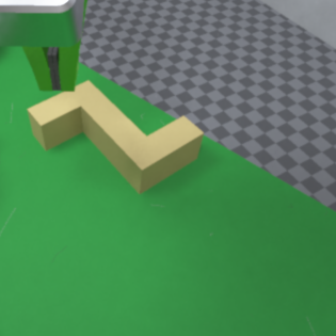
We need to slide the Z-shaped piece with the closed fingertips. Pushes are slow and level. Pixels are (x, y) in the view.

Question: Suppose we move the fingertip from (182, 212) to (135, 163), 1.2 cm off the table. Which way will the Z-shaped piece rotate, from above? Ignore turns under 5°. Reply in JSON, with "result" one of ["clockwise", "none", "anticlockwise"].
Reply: {"result": "none"}
